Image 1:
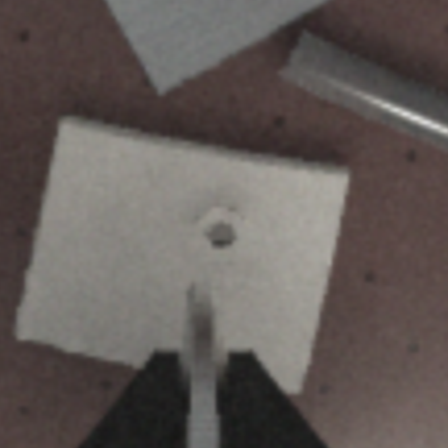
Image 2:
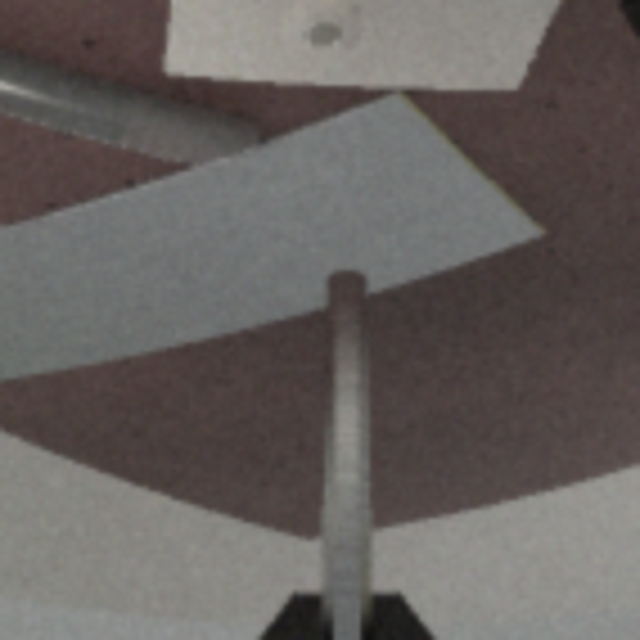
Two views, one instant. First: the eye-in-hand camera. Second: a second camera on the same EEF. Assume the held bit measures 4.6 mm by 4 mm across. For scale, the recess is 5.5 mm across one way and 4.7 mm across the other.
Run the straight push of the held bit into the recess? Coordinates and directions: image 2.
No. Swing the held bit's tail end 5° to the right, pivoting on its tip. Roll it 11° clockwise, as seen from its tail end. Then push it straight in.

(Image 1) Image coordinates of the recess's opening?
(220, 235)

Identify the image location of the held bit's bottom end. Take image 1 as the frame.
(203, 290)

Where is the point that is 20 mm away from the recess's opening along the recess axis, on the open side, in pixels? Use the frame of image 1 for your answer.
(212, 262)

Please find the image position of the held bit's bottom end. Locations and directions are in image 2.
(347, 275)

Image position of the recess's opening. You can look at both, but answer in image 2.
(323, 35)

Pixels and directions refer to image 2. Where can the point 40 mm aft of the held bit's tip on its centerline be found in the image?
(347, 626)

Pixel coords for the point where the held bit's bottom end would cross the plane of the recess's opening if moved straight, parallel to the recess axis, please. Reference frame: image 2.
(324, 34)

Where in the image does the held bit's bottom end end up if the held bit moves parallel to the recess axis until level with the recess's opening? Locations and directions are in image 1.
(220, 237)
